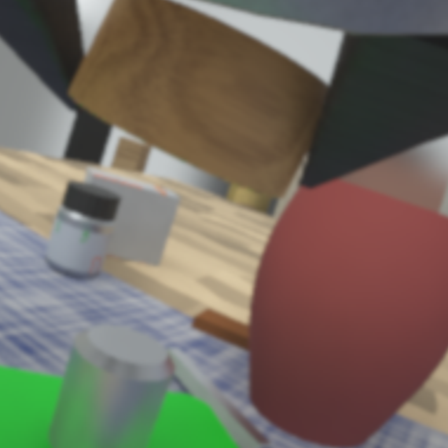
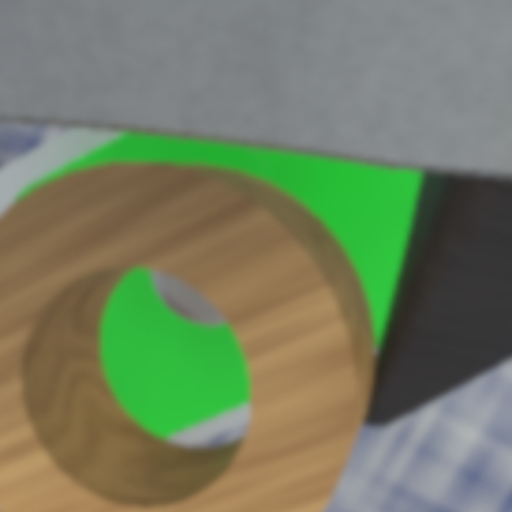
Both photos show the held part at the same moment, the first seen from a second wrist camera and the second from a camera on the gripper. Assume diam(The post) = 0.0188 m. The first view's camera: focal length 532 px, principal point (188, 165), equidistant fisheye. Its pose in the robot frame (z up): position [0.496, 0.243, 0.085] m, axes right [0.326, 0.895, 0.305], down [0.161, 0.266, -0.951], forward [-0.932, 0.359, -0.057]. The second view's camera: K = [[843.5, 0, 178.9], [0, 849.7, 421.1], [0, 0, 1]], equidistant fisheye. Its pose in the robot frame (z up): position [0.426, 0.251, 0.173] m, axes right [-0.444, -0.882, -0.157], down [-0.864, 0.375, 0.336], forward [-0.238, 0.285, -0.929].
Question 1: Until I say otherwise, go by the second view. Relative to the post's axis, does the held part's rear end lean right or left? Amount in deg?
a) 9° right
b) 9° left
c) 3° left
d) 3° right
b
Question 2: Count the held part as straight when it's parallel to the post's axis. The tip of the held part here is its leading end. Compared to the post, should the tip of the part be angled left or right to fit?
Left.
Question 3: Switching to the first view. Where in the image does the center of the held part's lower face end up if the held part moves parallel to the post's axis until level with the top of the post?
(117, 332)
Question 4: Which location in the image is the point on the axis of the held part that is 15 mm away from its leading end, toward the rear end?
(216, 64)
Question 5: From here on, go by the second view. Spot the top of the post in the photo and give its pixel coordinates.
(208, 268)
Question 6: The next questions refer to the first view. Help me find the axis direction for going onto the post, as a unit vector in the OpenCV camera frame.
[-0.31, 0.95, 0.06]
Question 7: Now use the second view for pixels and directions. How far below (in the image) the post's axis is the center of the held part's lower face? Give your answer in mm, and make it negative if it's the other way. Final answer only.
3.1
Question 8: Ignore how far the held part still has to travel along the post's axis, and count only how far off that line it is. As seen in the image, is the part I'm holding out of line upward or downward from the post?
downward
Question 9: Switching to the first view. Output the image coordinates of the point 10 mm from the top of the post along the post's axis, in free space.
(144, 293)
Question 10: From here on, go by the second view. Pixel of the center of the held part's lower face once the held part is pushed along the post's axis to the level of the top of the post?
(226, 288)
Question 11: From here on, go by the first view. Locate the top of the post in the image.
(127, 343)
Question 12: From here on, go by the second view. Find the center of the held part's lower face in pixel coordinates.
(192, 349)
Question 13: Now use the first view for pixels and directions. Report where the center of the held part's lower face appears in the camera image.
(177, 142)
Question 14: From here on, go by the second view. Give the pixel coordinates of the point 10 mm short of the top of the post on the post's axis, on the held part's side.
(199, 279)
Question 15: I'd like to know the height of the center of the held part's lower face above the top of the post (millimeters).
36.2 mm
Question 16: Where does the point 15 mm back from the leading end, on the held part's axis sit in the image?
(146, 380)
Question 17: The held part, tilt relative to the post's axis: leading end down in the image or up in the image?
Down
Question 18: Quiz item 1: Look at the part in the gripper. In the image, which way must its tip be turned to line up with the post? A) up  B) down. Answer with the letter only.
A
